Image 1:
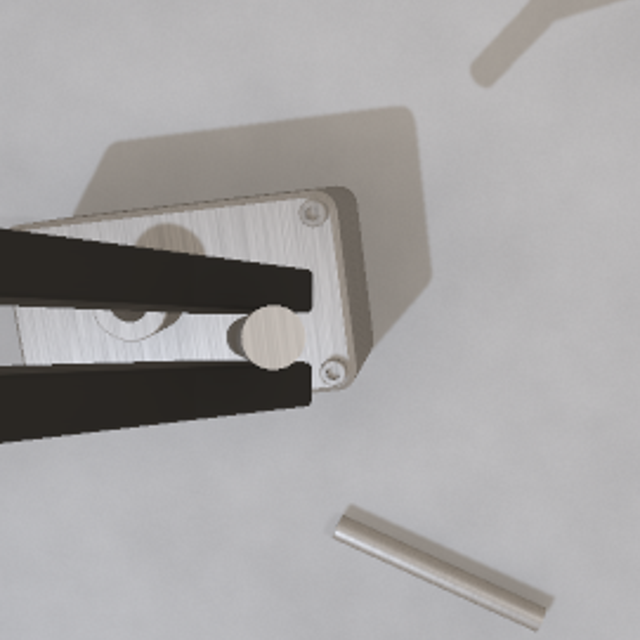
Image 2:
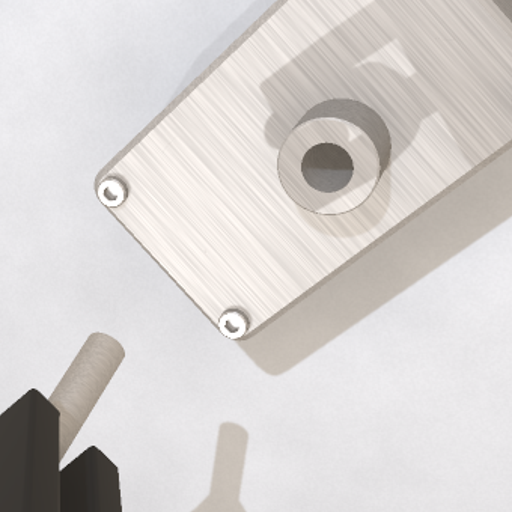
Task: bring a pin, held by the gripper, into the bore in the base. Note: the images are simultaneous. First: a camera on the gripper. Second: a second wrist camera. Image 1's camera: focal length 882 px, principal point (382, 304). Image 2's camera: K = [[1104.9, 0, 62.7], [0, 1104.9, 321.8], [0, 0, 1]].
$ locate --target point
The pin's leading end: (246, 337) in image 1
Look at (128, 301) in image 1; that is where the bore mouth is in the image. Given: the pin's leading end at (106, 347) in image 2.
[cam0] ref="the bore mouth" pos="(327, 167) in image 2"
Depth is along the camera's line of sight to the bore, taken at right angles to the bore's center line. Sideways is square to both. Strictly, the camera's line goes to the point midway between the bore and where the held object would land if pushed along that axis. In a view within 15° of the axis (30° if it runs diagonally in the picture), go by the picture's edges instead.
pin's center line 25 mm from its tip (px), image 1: (253, 337)
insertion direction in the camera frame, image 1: [0.11, -0.16, 0.98]
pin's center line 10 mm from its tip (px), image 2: (81, 386)
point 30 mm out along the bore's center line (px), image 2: (291, 223)
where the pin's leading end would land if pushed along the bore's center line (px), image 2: (173, 265)
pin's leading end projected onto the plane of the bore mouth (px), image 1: (289, 304)
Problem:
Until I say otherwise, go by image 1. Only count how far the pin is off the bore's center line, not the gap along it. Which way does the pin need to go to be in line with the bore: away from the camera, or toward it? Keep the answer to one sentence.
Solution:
It needs to go away from the camera.
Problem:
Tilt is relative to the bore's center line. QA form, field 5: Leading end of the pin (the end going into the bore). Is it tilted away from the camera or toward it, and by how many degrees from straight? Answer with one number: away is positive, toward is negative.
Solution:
21°
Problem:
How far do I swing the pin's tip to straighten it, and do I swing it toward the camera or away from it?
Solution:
21°, toward the camera
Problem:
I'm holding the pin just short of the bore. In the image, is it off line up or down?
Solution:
down
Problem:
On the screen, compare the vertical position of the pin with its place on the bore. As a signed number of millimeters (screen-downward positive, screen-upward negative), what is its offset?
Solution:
+18.3 mm
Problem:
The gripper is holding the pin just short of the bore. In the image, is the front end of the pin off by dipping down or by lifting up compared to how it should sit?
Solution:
down
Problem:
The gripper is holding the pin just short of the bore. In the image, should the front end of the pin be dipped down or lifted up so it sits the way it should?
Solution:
up
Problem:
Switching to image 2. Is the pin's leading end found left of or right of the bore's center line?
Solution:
left
